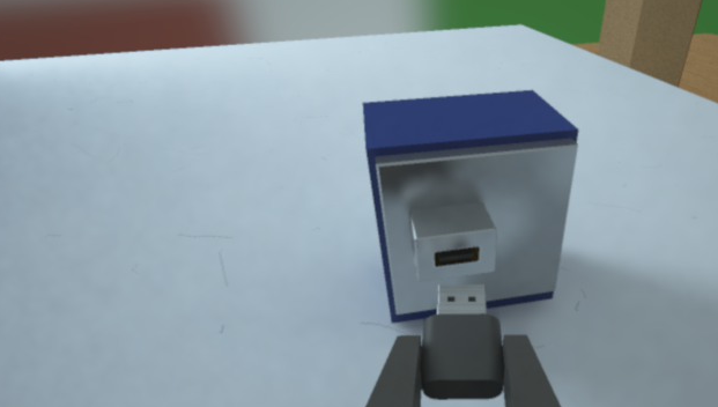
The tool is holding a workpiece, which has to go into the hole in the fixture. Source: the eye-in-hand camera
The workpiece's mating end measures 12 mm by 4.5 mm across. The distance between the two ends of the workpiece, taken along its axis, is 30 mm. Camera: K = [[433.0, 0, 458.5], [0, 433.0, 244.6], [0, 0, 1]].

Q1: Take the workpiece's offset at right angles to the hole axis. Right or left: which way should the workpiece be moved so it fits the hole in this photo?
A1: right

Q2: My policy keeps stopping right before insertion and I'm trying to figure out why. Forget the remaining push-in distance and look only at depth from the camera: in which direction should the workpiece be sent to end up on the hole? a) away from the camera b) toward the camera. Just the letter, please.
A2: b

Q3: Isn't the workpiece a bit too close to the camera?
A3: No

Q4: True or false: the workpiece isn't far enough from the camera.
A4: False

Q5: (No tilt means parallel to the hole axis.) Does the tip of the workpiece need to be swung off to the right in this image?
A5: No.

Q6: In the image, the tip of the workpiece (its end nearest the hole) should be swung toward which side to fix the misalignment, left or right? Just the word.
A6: left

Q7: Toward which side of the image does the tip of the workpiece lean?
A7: Right
